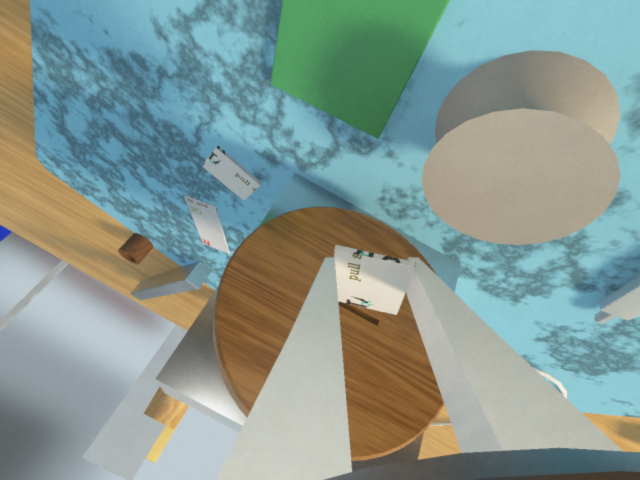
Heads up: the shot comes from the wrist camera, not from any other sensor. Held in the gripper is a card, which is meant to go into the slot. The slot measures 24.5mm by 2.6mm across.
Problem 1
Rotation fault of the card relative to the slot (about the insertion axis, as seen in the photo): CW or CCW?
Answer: CCW
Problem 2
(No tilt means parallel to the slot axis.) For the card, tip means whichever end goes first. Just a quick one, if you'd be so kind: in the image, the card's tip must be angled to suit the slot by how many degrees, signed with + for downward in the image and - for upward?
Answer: -7°
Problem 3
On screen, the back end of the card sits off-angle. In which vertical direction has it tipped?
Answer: Up
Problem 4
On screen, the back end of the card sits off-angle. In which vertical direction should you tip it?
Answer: Down
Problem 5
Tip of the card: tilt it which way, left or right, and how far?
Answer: 16° to the left
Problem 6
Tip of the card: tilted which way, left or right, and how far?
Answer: 16° to the right
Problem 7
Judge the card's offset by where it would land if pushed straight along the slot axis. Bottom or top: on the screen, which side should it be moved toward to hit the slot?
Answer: top
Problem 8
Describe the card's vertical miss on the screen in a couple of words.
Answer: Too far down
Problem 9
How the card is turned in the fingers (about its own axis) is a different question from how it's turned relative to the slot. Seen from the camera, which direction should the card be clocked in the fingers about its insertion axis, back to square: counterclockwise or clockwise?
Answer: counterclockwise
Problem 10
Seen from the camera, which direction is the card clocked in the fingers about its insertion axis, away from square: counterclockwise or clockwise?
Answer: clockwise
